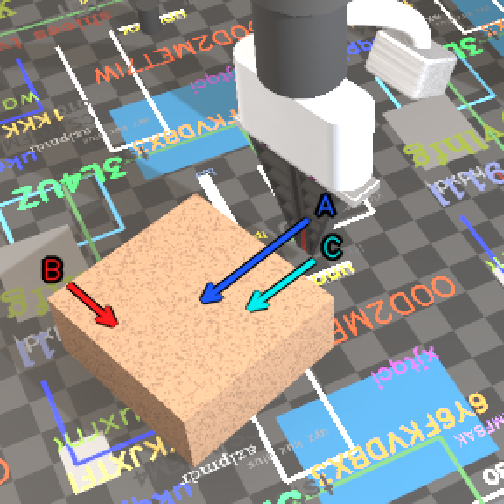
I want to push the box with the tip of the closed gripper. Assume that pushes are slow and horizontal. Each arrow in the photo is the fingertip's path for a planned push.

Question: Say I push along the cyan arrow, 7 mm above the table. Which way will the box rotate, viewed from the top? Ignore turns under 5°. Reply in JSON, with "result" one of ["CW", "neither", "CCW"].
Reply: {"result": "neither"}

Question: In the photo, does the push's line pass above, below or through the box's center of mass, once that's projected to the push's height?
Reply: Through it

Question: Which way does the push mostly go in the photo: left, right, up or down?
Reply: left

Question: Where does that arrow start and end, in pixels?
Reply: From (312, 261) to (250, 307)
